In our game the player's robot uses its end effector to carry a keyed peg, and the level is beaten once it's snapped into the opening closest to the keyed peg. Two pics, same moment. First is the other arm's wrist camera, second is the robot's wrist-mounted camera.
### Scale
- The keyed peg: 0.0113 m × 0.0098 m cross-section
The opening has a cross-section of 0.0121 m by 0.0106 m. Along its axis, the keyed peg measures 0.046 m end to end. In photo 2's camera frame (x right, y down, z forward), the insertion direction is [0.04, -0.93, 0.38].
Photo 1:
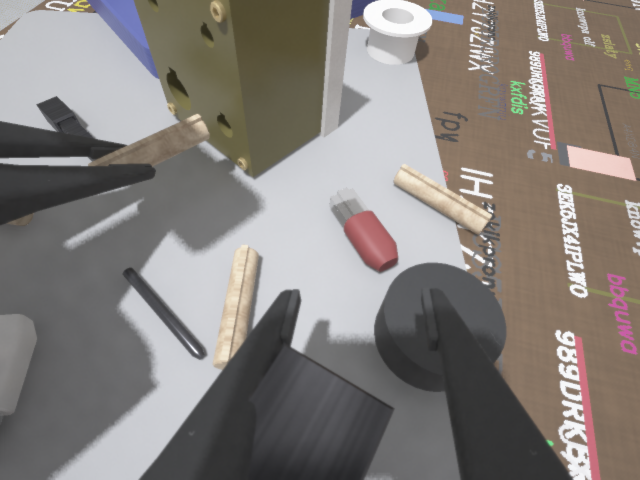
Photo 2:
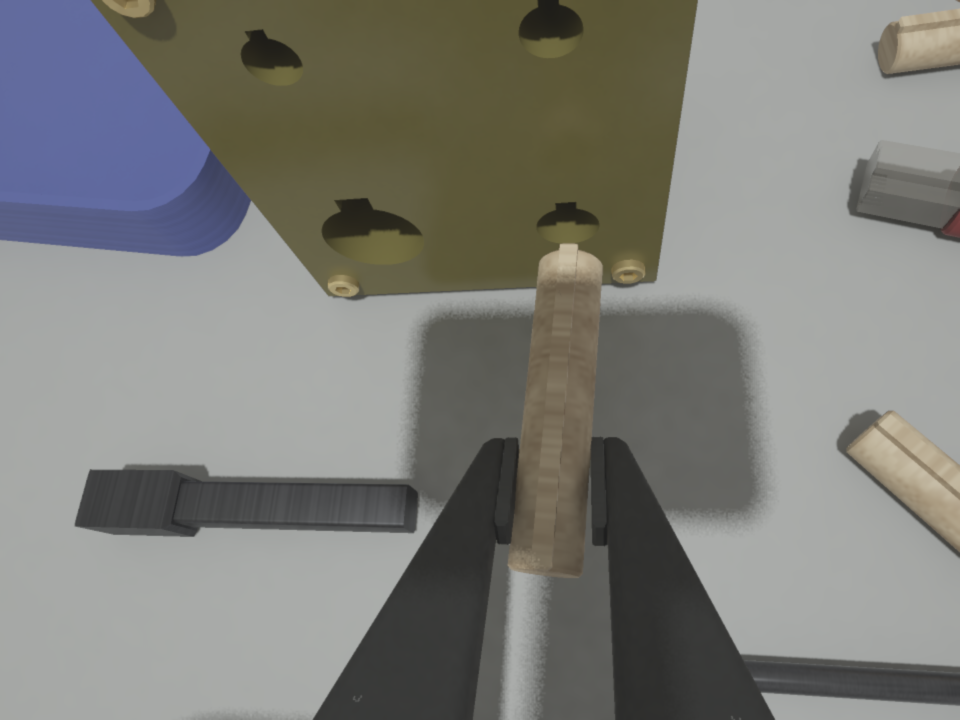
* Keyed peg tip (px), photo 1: (203, 127)
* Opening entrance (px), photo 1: (224, 126)
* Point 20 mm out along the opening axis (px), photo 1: (187, 147)
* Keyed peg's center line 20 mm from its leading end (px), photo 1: (159, 148)
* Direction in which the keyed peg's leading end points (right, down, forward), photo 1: [0.74, -0.54, 0.40]
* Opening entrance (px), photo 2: (567, 226)
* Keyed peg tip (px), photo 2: (570, 264)
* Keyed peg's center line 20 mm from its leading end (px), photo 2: (560, 386)
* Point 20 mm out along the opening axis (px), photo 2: (569, 334)
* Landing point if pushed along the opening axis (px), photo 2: (570, 206)
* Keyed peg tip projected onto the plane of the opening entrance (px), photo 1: (223, 116)
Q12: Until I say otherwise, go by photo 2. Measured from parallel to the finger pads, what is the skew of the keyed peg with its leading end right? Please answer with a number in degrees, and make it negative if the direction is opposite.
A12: 5
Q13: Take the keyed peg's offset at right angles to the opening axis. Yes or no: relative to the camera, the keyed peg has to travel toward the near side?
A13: No
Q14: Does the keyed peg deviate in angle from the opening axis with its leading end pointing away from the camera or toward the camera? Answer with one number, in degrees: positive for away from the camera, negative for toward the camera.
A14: 0
